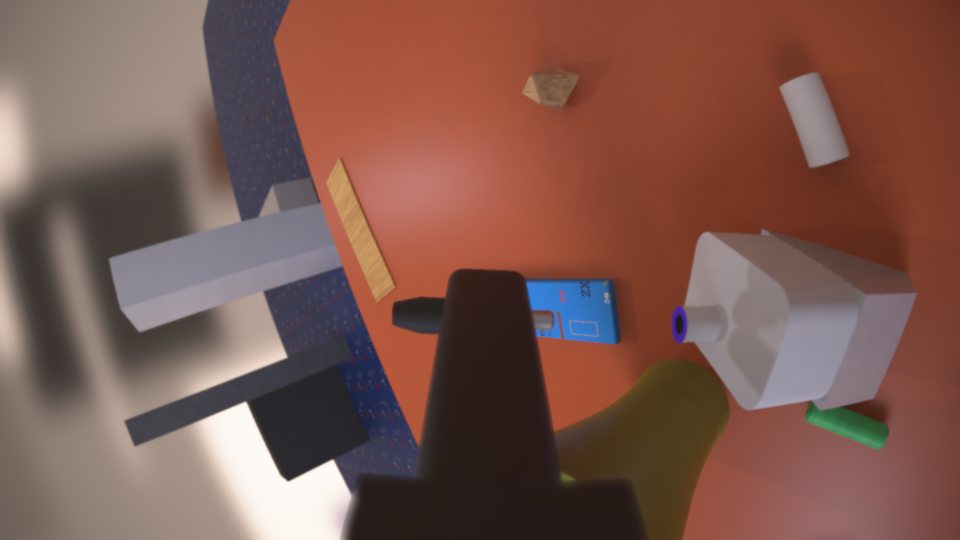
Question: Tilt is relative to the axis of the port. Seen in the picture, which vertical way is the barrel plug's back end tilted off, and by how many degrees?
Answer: Up, 2°
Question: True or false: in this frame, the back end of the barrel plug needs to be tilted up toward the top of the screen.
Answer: False
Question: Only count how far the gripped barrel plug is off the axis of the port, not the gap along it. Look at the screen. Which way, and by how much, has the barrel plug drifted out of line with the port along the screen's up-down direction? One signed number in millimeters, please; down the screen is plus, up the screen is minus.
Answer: -2 mm
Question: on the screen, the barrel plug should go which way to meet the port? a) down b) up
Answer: a
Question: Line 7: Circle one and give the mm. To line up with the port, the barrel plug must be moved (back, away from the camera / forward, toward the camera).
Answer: Forward, toward the camera, 2 mm
